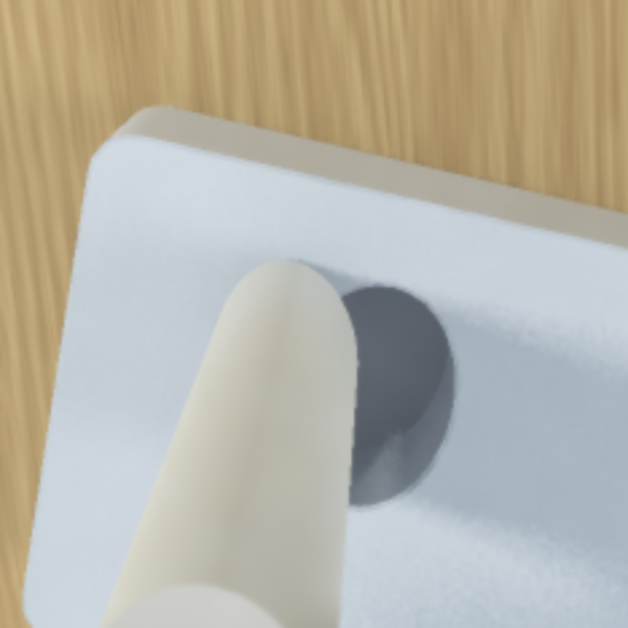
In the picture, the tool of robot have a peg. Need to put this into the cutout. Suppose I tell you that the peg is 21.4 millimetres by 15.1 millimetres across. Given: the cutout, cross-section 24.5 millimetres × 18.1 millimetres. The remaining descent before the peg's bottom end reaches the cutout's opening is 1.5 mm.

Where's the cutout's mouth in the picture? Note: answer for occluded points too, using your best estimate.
[368, 400]

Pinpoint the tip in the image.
[285, 363]

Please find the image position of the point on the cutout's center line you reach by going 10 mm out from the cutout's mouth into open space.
[367, 426]

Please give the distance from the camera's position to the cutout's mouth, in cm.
19.5 cm

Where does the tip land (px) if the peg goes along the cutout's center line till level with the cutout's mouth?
[286, 359]

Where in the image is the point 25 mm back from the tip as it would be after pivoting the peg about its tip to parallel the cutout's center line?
[271, 430]

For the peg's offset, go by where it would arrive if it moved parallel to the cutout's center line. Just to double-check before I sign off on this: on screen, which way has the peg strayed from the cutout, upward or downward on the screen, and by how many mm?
Upward, 4 mm

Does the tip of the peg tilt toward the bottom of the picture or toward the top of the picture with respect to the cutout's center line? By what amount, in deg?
0 deg

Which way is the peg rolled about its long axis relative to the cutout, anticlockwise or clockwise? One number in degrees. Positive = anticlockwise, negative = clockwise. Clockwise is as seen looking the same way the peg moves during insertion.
+13

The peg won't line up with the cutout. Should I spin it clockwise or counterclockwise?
Spin it 13° clockwise.
